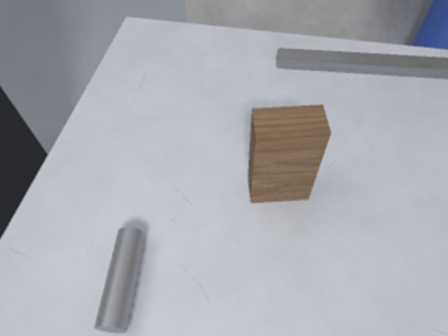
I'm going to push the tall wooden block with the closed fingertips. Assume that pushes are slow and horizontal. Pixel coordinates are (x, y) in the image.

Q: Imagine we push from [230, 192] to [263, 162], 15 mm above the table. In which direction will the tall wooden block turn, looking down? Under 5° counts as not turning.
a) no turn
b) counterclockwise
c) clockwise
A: c
